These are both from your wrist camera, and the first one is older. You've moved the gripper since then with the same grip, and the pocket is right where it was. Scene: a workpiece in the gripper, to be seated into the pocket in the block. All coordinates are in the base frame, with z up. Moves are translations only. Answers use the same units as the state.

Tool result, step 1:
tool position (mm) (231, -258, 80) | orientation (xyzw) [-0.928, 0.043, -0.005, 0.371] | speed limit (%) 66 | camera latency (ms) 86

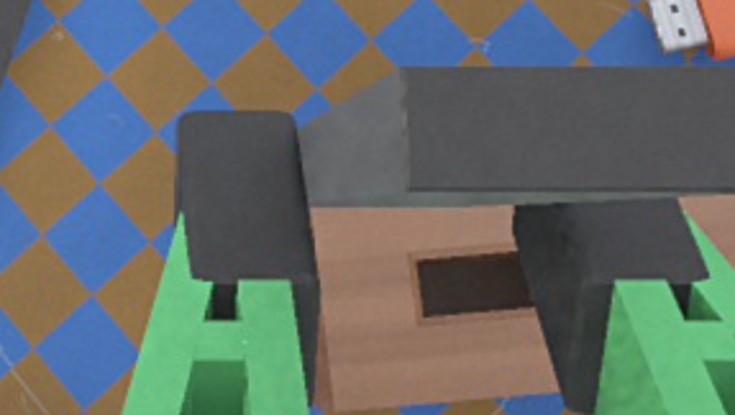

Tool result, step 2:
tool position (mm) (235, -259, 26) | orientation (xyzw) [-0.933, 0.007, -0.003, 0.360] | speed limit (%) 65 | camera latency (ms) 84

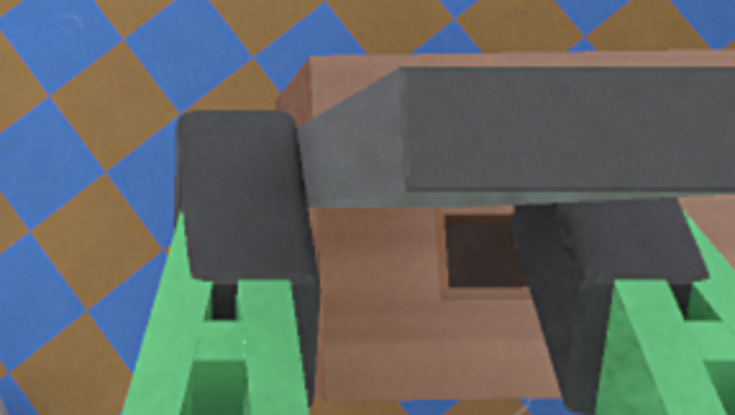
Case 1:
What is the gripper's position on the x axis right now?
235

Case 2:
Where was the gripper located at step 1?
(231, -258, 80)

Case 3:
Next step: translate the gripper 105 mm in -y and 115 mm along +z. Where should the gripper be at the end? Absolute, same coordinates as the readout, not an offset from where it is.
(235, -364, 141)
